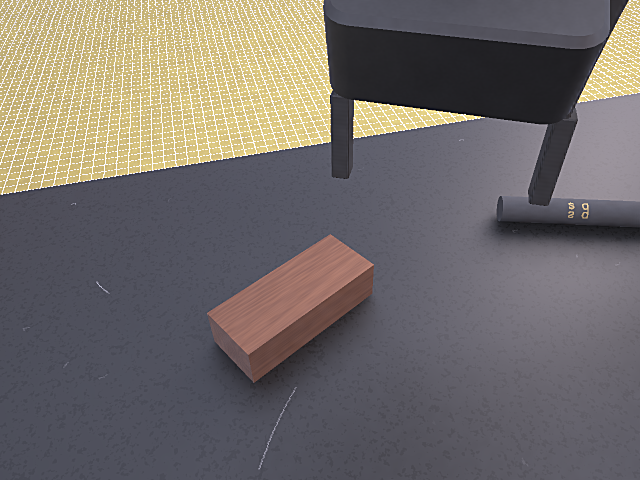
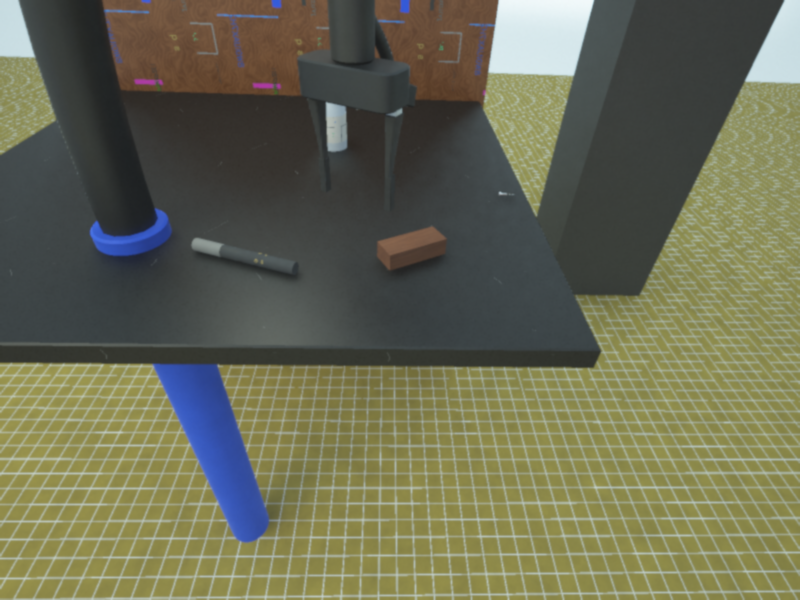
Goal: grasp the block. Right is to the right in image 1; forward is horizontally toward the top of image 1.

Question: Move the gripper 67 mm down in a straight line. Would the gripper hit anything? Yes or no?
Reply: Yes
